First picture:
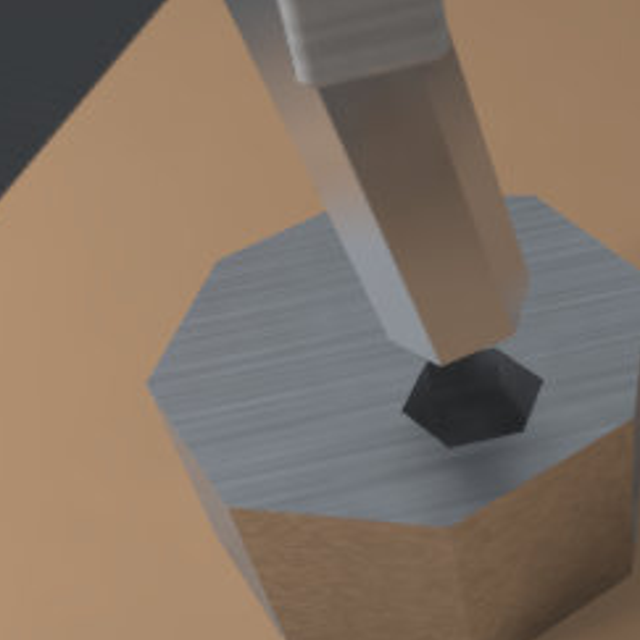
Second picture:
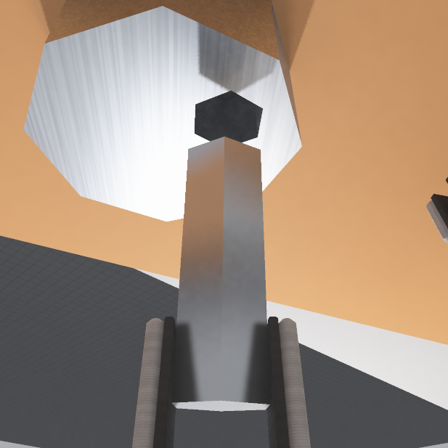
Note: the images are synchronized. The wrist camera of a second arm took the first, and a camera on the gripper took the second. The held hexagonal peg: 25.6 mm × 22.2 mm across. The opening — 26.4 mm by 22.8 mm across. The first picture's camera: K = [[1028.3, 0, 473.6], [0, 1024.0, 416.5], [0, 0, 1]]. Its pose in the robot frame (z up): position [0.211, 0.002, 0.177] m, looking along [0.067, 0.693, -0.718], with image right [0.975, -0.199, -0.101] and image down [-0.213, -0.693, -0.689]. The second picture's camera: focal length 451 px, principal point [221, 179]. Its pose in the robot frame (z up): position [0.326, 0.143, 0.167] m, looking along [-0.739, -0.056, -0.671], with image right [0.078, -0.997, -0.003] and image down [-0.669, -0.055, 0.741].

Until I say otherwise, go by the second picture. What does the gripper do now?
Tilt the held hexagonal peg's rear end 10 degrees towards the camera, pivoting on its tip. Turn it 4 degrees clockwise, as seen from its rear end. Shift the held hexagonal peg 1 mm right. Then push it straight in.
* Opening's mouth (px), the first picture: [472, 395]
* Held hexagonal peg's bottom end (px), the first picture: [459, 309]
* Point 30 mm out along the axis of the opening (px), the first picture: [453, 263]
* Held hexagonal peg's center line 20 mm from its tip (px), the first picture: [422, 217]
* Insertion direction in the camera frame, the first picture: [0.10, 0.69, 0.72]
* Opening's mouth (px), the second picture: [227, 121]
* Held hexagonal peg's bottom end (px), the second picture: [224, 160]
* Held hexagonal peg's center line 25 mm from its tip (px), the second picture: [223, 232]
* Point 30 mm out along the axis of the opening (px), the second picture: [228, 186]
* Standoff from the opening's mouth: 19 mm
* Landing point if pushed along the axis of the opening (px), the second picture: [224, 121]
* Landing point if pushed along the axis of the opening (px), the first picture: [471, 391]
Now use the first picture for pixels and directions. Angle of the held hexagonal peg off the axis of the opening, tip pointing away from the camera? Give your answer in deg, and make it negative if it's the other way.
+1
